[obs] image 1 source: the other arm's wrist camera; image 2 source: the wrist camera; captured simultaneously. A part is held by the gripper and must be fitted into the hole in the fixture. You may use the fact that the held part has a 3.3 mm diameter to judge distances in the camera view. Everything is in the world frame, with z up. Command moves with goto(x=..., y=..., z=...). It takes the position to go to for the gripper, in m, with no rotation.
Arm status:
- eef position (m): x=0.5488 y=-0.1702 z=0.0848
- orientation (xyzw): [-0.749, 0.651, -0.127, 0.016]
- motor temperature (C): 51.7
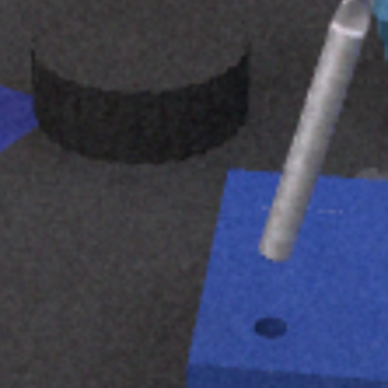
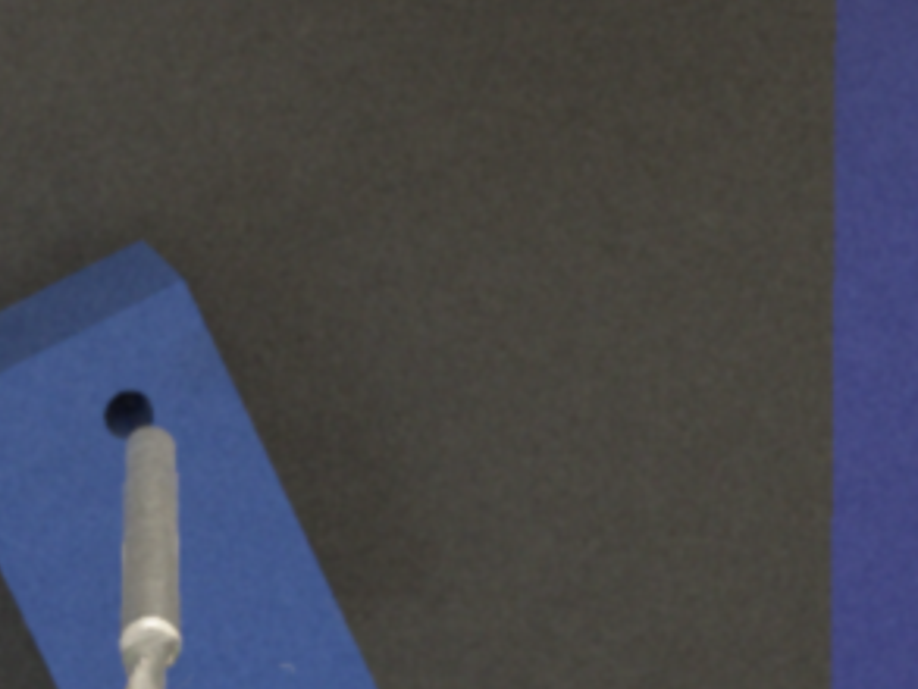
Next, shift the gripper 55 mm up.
goto(x=0.5488, y=-0.1702, z=0.1398)

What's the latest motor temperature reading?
51.7 C
